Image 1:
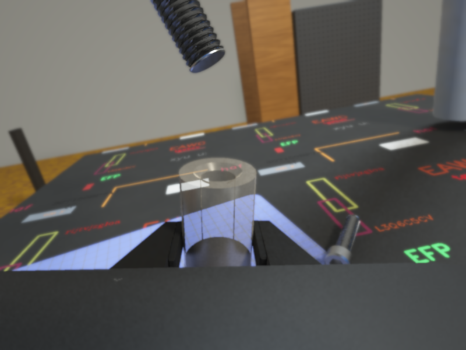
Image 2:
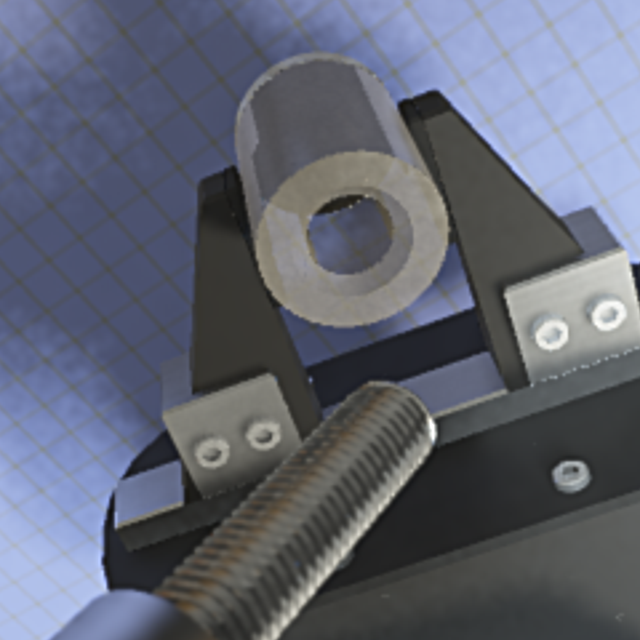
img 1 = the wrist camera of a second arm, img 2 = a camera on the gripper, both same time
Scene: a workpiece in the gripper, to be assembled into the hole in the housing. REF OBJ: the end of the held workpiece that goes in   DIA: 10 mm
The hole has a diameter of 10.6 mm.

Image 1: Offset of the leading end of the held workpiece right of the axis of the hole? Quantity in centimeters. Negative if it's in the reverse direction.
-0.23
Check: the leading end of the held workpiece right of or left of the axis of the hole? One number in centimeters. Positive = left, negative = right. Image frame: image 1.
0.23
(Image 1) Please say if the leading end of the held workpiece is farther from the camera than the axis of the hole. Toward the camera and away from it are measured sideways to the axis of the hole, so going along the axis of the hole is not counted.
no
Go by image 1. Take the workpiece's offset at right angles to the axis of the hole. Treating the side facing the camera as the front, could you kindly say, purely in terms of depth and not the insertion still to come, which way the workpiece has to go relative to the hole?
Toward the back
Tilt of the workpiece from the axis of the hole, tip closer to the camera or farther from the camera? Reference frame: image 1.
closer
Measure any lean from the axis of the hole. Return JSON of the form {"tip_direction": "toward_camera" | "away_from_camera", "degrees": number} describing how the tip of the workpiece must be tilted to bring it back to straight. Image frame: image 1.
{"tip_direction": "away_from_camera", "degrees": 18}
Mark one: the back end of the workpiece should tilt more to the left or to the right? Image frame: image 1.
right
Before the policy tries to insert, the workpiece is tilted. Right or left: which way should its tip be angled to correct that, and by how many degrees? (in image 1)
Left, 29 degrees
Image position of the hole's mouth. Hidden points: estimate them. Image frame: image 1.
(217, 171)
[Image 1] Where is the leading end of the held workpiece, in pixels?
(208, 62)
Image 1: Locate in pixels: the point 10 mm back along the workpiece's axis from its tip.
(187, 24)
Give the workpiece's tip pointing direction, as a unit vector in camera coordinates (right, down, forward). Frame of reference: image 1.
[0.49, 0.87, 0.10]
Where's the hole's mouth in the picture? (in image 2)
(352, 242)
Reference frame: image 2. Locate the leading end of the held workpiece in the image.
(391, 423)
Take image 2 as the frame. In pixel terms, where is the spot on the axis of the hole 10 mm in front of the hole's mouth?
(366, 282)
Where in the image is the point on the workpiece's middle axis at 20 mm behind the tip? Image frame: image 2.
(301, 521)
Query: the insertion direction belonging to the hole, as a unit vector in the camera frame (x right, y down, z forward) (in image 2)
[-0.06, -0.57, 0.82]
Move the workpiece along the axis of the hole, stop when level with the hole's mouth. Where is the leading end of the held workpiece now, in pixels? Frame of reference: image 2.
(347, 282)
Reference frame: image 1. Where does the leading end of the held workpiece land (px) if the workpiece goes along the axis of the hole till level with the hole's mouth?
(210, 177)
